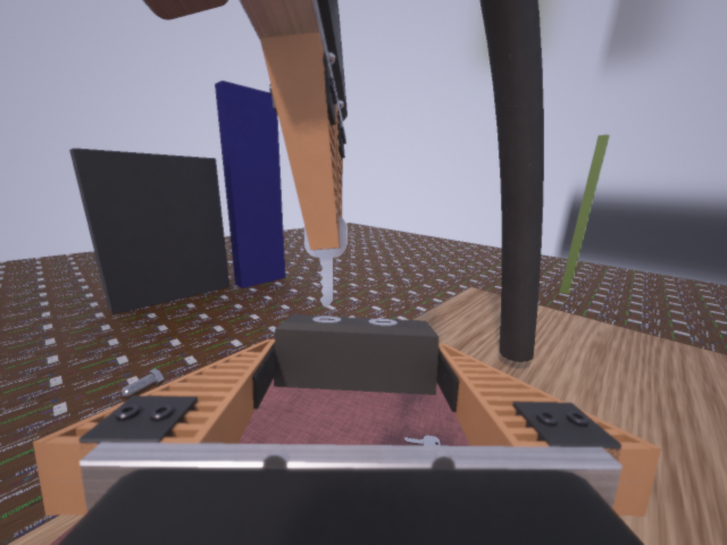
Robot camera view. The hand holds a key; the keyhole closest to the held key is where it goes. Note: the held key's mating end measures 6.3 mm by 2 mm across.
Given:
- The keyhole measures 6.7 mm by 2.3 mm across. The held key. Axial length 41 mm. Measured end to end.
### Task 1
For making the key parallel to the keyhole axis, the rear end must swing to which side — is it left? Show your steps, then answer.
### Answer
Tip at (326, 306)
20 mm back along its center line: (326, 261)
If it were straight, that would be at (327, 261)
The difference has a component of 1.6 px left
At about 2.25 px/mm, that's 1.6 / 2.25 = 0.7 mm
Its rear end leans asin(0.7 / 20) = 2° that way, so its tip points right
So: No
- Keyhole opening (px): (326, 319)
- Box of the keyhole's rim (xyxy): [318, 318, 334, 320]
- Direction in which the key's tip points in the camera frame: [0.00, 1.00, 0.05]
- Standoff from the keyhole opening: 5.1 mm
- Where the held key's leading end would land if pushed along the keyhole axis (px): (326, 317)
